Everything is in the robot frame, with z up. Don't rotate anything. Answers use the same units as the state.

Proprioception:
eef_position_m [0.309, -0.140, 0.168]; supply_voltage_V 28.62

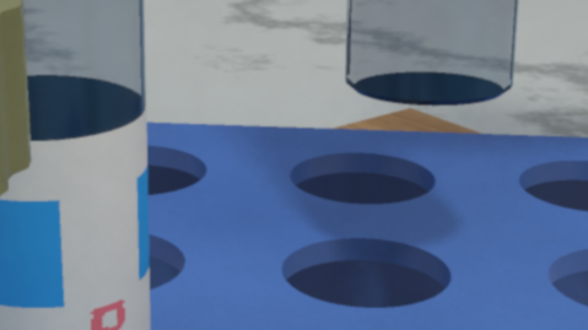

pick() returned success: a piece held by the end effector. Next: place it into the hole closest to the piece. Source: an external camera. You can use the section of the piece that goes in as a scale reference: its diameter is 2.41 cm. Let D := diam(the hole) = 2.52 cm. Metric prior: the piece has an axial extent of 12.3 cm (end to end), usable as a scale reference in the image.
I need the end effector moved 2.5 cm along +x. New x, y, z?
[0.334, -0.140, 0.168]
